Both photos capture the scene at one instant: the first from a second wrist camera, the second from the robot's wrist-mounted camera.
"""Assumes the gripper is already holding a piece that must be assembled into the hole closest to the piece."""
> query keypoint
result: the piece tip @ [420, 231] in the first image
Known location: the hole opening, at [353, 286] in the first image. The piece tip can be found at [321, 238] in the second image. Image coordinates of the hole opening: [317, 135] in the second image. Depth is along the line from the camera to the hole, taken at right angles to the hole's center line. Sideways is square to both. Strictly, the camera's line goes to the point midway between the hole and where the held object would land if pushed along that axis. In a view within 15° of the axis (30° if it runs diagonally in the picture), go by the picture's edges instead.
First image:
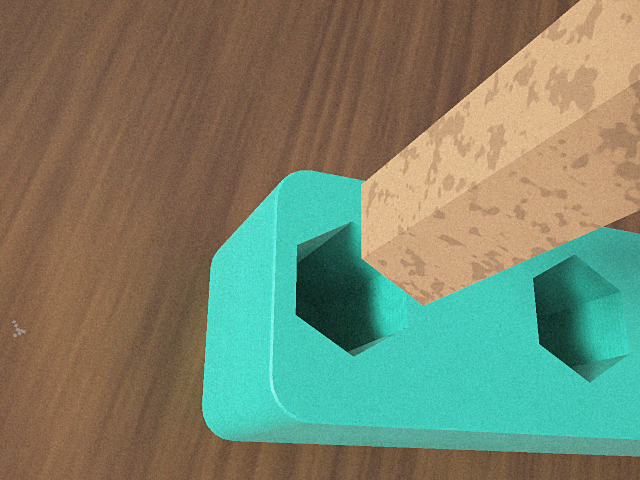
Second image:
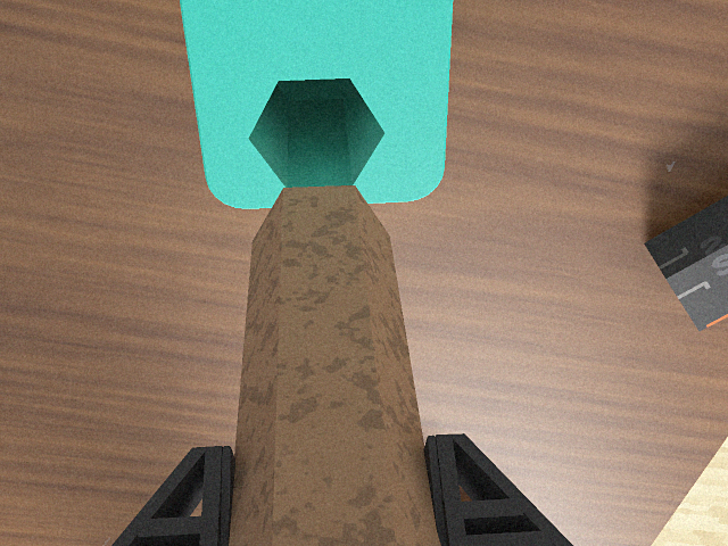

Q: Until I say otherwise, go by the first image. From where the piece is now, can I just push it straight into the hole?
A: Not yet. Move the piece 2 mm toward the bottom of the picture and 3 mm away from the viewer. Then push it straight in.
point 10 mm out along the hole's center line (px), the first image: [374, 274]
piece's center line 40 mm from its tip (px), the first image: [592, 125]
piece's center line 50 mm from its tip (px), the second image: [329, 435]
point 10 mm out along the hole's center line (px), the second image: [317, 157]
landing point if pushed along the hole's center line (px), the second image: [317, 152]
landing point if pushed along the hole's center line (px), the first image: [335, 284]
